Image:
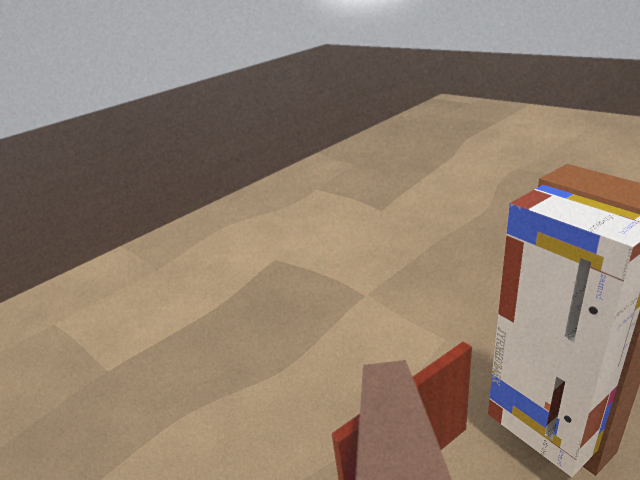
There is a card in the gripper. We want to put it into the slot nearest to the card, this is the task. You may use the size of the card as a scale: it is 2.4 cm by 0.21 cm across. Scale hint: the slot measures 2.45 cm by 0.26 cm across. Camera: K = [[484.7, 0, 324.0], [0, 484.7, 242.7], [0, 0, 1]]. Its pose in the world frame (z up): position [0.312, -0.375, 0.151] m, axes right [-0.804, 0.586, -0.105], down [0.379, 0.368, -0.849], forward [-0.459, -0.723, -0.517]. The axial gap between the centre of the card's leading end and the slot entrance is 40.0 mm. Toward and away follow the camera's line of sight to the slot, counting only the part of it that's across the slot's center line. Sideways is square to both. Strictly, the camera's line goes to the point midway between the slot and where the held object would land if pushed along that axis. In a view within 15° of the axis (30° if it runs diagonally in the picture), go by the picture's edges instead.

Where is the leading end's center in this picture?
[465, 387]

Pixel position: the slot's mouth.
[576, 302]

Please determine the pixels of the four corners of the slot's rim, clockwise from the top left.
[580, 257], [591, 262], [573, 342], [564, 337]

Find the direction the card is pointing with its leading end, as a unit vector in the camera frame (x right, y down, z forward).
[0.80, -0.38, 0.46]

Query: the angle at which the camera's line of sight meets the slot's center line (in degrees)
43°

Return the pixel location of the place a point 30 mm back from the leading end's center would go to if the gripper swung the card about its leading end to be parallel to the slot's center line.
[350, 475]

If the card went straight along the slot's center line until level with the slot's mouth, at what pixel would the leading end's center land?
[576, 301]

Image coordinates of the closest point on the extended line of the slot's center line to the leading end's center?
[465, 387]

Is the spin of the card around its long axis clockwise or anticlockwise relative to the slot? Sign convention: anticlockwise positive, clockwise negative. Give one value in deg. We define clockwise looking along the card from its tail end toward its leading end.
0

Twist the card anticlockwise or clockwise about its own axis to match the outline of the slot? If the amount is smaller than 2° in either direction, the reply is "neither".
neither

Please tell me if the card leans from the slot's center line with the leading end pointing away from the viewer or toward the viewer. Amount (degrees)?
0°

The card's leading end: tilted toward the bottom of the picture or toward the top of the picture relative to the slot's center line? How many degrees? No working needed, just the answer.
0°

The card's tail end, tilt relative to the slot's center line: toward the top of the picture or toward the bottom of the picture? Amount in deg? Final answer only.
0°

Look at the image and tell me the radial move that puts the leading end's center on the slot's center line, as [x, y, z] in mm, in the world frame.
[0.0, 0.0, -0.1]

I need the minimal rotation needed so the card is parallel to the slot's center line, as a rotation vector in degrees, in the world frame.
[0, 0, 0]
